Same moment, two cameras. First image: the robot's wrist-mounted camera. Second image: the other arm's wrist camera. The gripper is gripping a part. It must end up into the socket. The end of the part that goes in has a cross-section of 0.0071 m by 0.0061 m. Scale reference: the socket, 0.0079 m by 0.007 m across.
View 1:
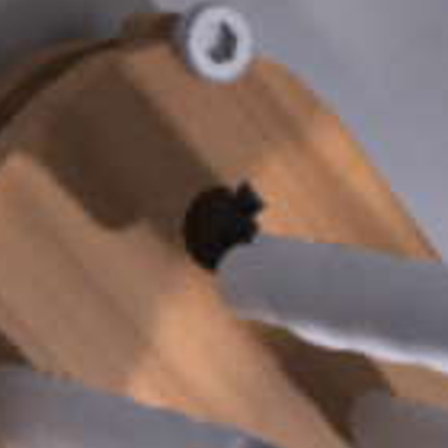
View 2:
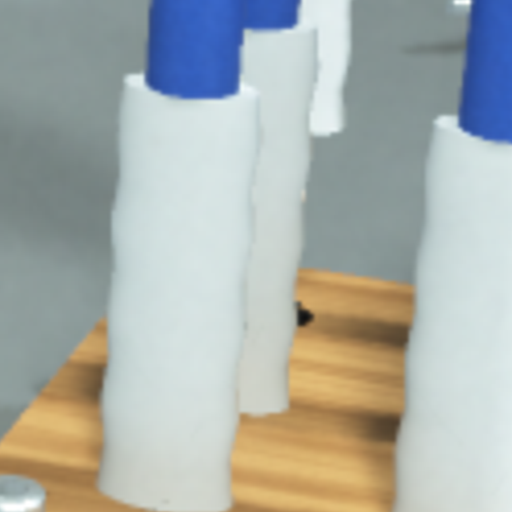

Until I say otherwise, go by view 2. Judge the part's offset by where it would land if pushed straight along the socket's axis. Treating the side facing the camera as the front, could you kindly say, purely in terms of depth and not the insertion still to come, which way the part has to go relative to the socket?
Toward the back
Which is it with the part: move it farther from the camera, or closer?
Move it farther from the camera, 5.0 mm.
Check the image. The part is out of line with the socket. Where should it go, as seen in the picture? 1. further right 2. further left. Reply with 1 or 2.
1
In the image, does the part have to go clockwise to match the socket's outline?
Yes.
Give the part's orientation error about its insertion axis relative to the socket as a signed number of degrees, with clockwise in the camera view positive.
-22.4°
